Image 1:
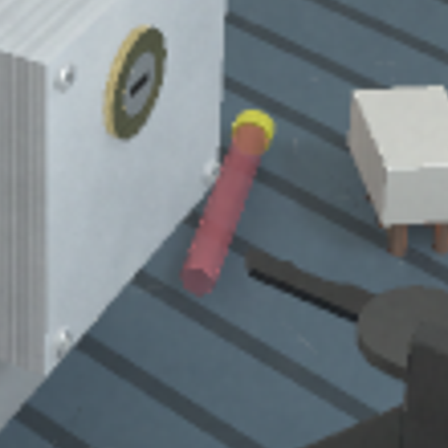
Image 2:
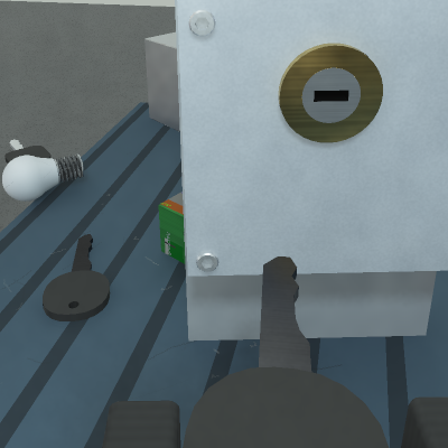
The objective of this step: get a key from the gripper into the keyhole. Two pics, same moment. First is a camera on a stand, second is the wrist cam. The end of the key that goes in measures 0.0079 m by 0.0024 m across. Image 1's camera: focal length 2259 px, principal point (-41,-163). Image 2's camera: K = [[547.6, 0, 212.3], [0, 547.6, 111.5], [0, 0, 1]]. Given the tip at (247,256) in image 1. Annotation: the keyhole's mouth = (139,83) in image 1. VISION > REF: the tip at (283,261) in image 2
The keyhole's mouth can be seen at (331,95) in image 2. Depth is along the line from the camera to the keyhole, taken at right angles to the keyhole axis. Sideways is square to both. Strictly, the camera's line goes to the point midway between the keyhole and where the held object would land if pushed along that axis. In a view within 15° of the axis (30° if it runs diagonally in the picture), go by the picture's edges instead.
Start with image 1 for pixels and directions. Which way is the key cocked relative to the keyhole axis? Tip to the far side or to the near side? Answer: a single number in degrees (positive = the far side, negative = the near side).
5.9
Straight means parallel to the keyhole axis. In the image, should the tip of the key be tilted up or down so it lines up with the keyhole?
down
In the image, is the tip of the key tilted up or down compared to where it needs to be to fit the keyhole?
up
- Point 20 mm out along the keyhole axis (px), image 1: (226,110)
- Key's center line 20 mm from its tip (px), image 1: (333,294)
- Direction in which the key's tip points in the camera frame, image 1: [-0.78, -0.27, 0.57]
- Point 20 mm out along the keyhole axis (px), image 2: (352,129)
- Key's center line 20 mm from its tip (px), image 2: (284,338)
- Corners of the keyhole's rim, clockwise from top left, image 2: (314,90), (349,90), (348,101), (313,101)
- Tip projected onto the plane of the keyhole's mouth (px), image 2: (266,180)
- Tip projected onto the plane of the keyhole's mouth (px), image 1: (104,208)
